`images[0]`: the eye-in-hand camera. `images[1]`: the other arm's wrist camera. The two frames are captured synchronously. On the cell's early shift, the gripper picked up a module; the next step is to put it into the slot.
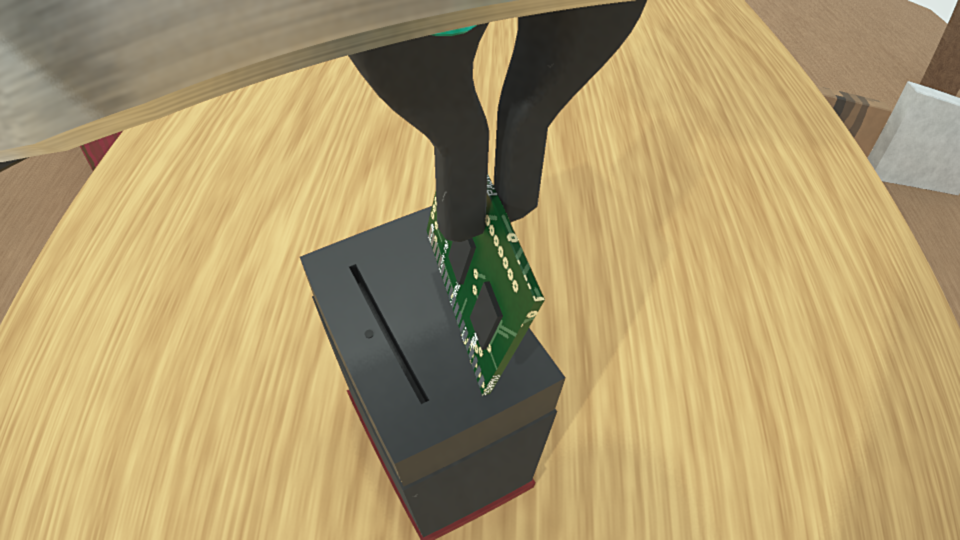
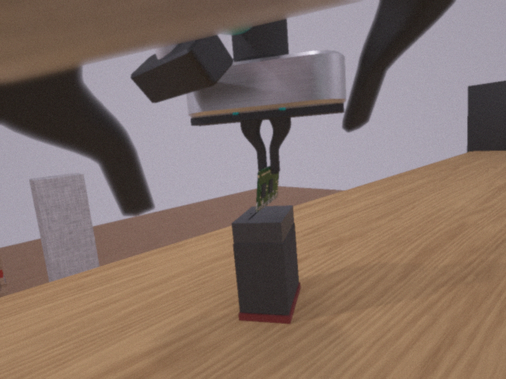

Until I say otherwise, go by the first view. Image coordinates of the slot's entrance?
(384, 327)
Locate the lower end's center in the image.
(454, 305)
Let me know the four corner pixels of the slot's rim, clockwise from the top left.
(348, 266), (355, 263), (429, 400), (421, 404)
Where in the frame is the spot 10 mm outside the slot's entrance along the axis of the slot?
(378, 301)
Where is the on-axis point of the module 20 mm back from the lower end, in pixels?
(476, 242)
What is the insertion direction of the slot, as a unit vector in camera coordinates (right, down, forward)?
[-0.02, 0.63, 0.77]
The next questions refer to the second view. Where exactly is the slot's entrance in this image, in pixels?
(255, 213)
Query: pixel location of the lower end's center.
(267, 204)
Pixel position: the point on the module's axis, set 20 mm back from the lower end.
(268, 180)
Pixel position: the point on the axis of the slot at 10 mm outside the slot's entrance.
(254, 202)
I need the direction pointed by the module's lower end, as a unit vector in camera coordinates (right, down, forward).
[-0.04, 0.95, 0.32]
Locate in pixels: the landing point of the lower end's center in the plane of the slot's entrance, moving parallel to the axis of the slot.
(268, 215)
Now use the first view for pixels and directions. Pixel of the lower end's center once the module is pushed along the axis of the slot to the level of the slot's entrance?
(455, 331)
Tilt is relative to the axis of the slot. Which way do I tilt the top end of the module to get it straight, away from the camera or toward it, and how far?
Away from the camera, 3.5 degrees
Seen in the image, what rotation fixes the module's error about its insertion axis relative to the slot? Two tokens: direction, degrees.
anticlockwise 10.9
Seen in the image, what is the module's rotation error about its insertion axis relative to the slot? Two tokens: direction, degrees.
clockwise 10.9
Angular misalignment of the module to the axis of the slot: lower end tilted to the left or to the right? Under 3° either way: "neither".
Left
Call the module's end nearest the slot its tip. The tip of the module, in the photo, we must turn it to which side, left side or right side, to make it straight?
right
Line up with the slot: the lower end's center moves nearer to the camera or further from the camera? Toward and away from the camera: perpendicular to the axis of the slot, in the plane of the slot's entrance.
Further
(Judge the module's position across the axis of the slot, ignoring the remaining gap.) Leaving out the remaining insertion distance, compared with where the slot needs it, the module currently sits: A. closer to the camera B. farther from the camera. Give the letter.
A
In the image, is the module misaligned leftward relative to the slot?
No
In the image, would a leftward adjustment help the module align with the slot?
Yes
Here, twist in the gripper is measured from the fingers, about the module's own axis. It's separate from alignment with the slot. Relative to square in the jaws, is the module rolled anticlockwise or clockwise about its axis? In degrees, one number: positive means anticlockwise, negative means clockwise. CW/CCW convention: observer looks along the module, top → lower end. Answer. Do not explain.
-11.5
